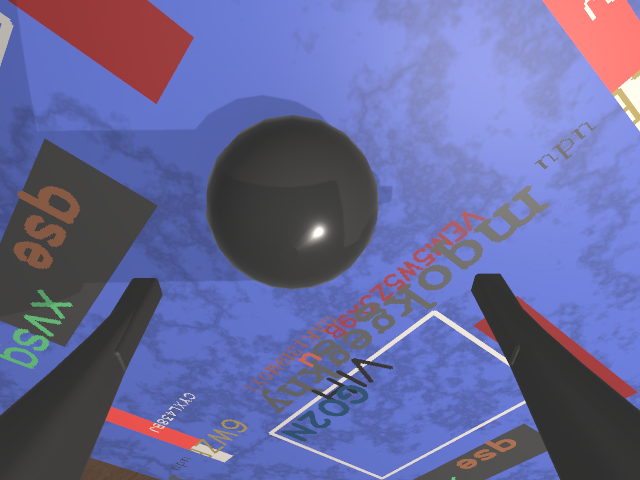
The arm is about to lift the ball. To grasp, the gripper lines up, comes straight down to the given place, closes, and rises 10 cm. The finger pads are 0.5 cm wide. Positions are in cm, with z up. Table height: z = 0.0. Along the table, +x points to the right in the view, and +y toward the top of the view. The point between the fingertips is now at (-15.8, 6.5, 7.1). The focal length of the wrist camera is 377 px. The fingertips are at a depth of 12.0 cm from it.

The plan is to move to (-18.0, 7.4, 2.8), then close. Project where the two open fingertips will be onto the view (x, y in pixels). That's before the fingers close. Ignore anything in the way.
(136, 199) and (385, 196)

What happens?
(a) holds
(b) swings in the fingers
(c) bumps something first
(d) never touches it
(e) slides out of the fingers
a
